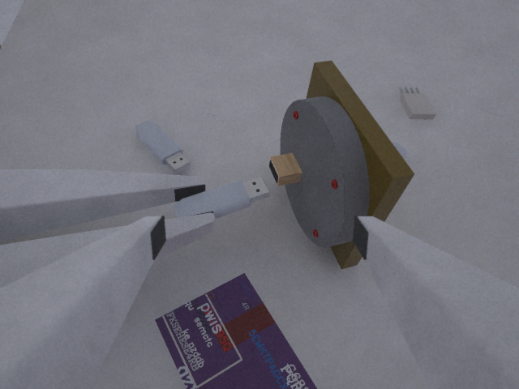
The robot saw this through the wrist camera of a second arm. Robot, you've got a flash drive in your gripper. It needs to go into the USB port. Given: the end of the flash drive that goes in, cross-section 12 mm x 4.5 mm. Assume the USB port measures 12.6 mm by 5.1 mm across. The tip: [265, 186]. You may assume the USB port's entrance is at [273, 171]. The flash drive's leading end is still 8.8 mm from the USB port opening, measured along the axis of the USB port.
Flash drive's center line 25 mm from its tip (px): [223, 200]
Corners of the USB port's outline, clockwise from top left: [270, 160], [277, 176], [276, 182], [269, 166]
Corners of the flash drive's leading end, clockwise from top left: [261, 175], [269, 191], [269, 196], [261, 180]
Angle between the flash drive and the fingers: 9 deg
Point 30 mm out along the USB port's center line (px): [223, 181]
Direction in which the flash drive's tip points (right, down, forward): [0.93, -0.32, 0.21]
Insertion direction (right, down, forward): [0.95, -0.20, 0.25]
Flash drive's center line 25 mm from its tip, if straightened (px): [222, 195]
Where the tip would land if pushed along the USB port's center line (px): [280, 183]
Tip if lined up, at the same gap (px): [259, 174]
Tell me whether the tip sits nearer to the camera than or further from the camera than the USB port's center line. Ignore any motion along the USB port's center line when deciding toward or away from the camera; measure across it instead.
Nearer
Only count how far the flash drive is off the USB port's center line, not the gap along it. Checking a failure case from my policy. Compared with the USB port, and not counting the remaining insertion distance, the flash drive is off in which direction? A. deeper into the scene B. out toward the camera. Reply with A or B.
B
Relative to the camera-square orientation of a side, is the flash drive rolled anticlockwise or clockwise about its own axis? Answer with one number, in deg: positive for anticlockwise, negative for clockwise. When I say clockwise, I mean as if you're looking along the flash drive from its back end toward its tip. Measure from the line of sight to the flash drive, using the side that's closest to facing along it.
34
